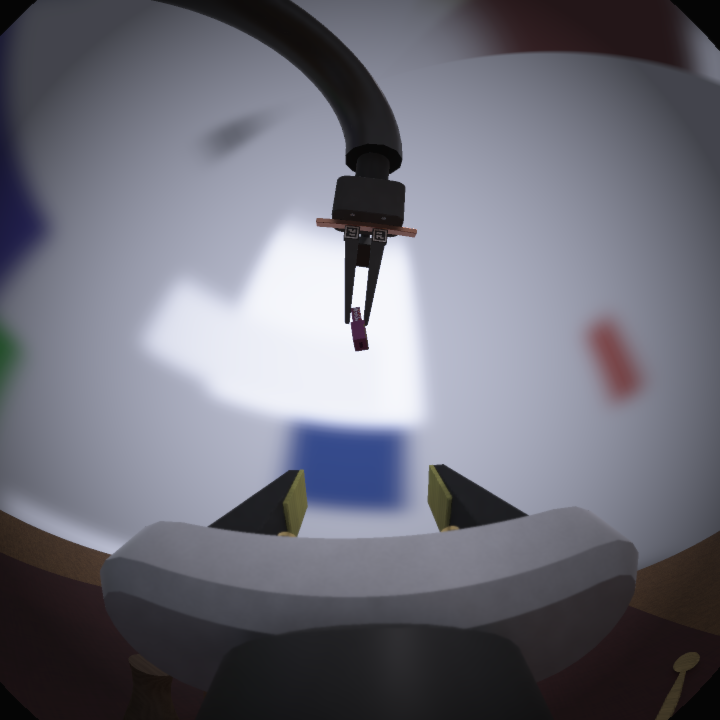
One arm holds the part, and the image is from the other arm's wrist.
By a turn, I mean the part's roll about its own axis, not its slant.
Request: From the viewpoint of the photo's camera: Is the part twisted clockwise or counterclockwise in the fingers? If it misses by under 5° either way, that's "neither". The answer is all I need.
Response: counterclockwise
